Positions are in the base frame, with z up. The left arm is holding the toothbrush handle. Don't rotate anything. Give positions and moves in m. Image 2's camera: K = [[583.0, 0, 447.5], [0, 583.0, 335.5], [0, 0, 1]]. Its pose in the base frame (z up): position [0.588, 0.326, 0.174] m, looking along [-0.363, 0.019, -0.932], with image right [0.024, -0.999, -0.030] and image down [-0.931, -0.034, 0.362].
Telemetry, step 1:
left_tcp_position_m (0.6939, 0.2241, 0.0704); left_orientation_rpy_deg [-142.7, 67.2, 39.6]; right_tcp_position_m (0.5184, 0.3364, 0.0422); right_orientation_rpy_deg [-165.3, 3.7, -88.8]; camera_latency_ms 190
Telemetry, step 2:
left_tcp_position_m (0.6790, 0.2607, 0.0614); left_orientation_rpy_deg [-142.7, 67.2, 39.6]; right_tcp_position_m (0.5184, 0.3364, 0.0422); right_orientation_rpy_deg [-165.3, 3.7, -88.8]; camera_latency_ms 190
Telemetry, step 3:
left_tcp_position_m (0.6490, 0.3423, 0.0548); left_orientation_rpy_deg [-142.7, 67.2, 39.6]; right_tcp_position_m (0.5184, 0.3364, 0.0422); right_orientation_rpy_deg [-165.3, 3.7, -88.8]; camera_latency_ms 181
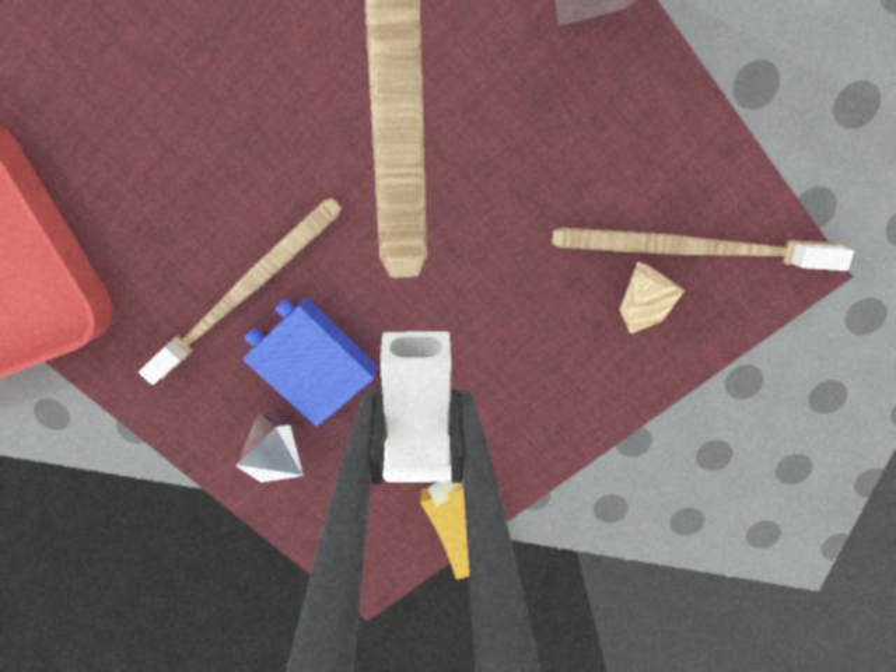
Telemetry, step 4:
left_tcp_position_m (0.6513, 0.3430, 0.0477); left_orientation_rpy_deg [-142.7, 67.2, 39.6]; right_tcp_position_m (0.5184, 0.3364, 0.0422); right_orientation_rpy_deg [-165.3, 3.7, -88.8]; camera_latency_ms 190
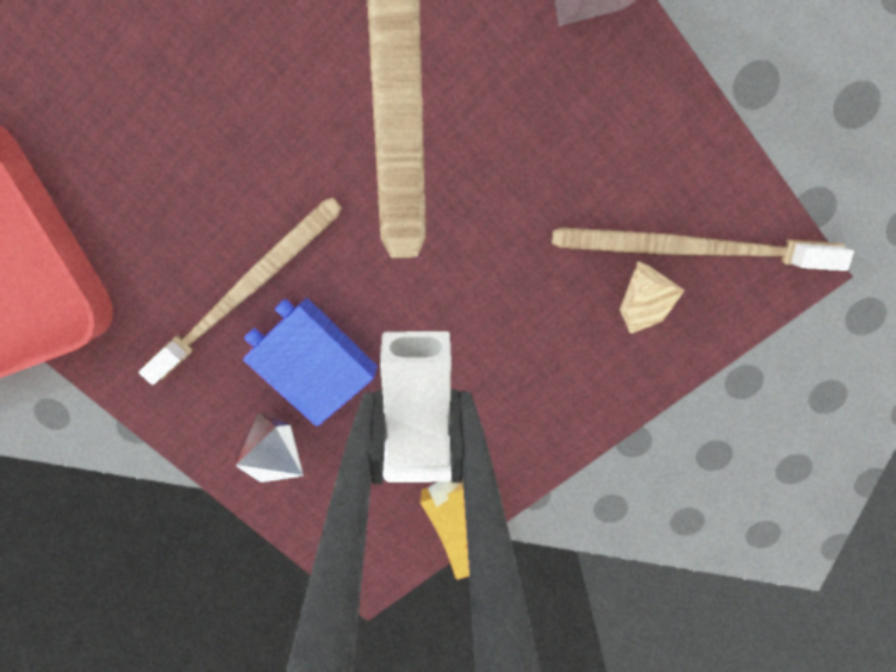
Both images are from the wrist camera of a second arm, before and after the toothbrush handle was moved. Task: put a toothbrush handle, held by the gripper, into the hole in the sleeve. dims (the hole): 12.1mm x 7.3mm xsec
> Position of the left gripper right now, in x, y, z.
(0.6513, 0.3430, 0.0477)
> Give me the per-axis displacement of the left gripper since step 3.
(0.0023, 0.0007, -0.0071)
